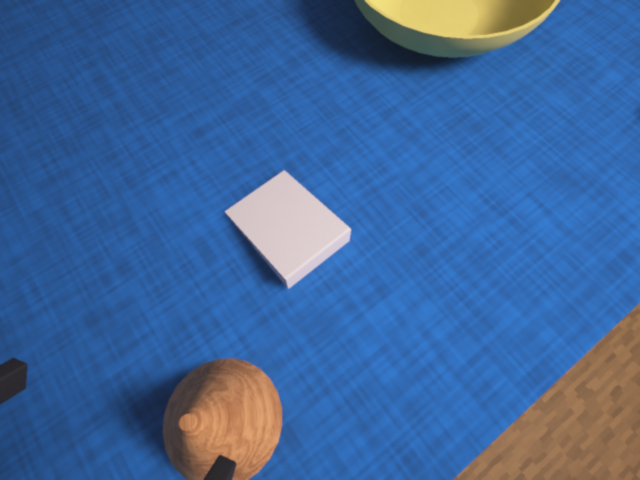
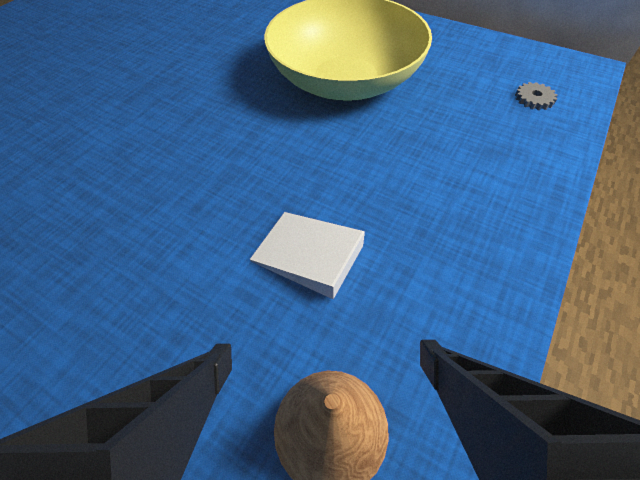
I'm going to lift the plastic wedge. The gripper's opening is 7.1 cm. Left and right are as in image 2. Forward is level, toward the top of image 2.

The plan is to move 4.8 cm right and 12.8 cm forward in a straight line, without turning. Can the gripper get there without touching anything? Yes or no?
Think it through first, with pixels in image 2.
Path of the gripper's tip: (325, 355) to (407, 130)
Height above the table: 14.0 cm to 14.0 cm
Nothing is in the way.
Answer: Yes
